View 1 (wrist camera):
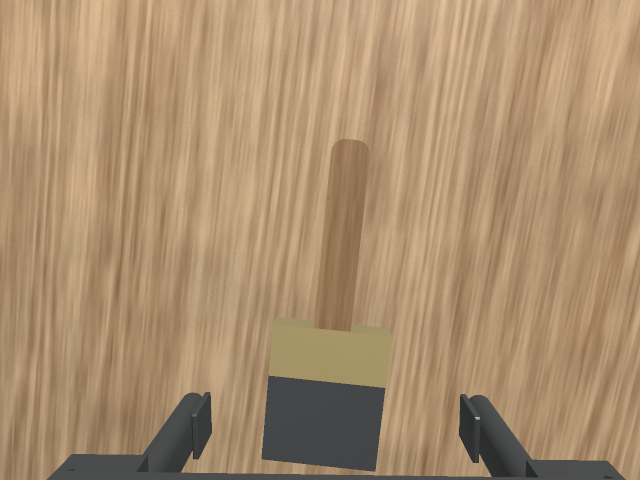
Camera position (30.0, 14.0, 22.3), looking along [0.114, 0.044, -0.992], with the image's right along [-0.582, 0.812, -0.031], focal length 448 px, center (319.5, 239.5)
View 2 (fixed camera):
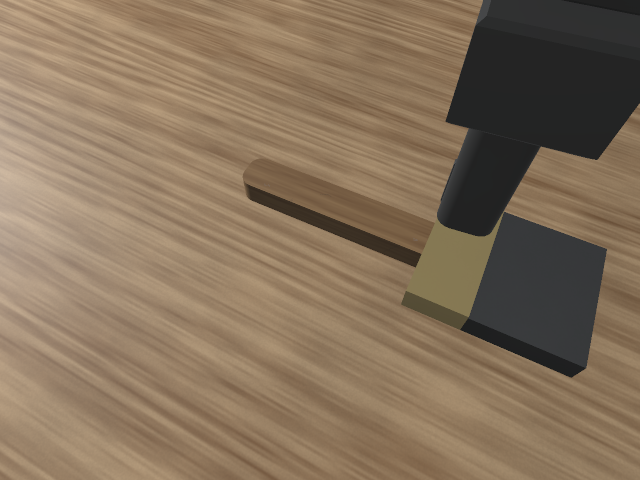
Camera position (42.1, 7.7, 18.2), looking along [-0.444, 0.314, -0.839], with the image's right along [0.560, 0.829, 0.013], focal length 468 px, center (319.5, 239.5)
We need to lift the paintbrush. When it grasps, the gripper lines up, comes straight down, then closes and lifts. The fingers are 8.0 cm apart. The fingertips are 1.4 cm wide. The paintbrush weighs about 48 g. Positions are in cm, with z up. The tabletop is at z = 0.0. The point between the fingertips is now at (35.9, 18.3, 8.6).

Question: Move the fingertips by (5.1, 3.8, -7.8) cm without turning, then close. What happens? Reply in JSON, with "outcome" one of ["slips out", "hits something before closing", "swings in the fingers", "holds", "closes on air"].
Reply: {"outcome": "holds"}

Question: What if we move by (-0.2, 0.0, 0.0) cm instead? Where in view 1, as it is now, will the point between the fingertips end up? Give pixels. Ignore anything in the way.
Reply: (337, 408)

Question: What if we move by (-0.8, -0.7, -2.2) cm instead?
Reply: (332, 356)

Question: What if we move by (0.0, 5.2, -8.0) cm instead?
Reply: (418, 392)
